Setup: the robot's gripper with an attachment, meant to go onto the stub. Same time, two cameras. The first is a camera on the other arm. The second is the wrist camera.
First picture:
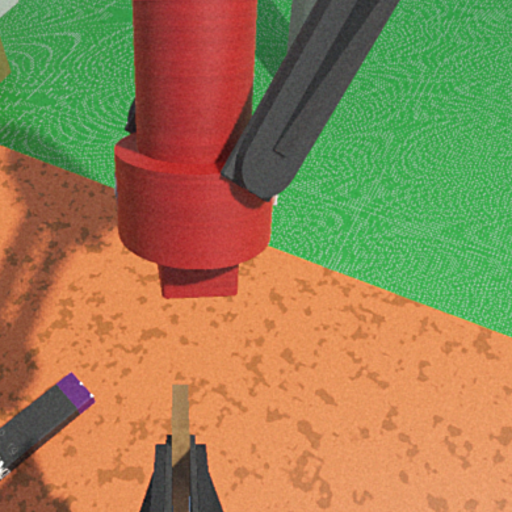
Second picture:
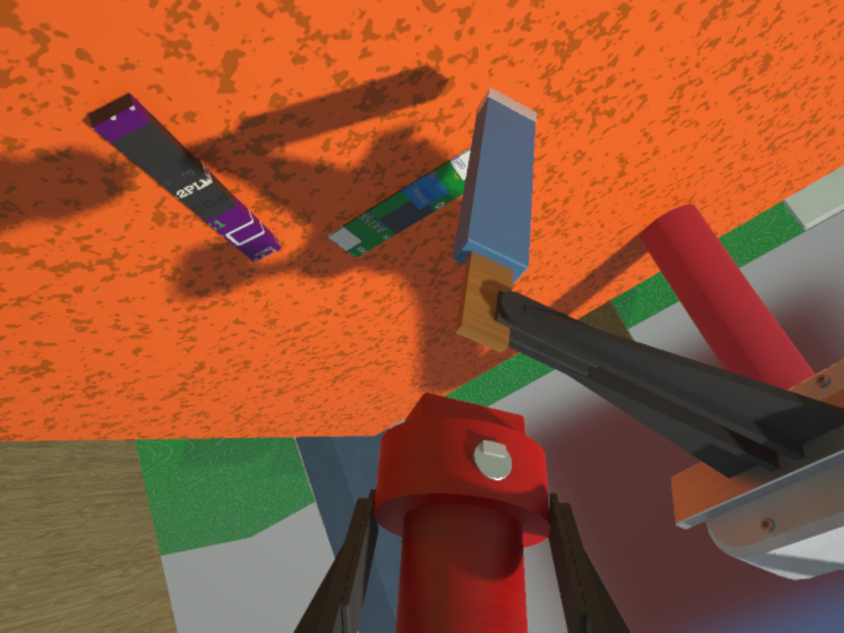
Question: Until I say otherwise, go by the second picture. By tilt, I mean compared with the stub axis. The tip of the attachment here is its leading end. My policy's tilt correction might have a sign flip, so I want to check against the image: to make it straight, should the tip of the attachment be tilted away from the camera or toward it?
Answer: The tip should be tilted away from the camera.

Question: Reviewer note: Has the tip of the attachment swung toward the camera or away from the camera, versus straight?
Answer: The tip has swung 2° toward the camera.

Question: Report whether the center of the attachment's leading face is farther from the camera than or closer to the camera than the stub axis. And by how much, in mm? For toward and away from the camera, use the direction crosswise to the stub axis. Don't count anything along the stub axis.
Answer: Closer, 5 mm

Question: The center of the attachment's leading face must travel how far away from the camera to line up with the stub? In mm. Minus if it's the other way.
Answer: +5

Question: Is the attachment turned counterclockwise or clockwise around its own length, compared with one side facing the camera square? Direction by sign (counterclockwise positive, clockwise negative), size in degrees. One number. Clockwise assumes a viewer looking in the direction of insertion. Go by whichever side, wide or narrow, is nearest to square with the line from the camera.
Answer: -23

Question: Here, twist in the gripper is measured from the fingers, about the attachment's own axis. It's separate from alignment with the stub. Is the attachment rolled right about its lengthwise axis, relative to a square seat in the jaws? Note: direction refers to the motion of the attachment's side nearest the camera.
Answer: Yes

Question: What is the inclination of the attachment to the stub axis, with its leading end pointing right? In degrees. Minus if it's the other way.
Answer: -5

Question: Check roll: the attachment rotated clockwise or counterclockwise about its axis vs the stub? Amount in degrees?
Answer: Counterclockwise, 5 degrees
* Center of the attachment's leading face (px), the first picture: (192, 269)
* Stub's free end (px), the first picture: (180, 401)
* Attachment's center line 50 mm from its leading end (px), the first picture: (193, 28)
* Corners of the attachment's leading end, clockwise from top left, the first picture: (154, 247), (218, 244), (238, 296), (162, 300)
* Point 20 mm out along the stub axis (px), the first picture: (179, 321)
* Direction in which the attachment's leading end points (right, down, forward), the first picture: [0.03, 0.91, 0.41]
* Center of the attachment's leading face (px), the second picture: (463, 418)
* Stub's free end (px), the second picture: (482, 339)
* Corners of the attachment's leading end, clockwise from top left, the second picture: (424, 390), (526, 415), (499, 442), (403, 420)
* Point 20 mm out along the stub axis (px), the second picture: (475, 395)
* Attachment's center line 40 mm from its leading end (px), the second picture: (462, 581)
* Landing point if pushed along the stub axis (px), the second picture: (474, 328)
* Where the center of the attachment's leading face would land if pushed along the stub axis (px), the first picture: (193, 391)
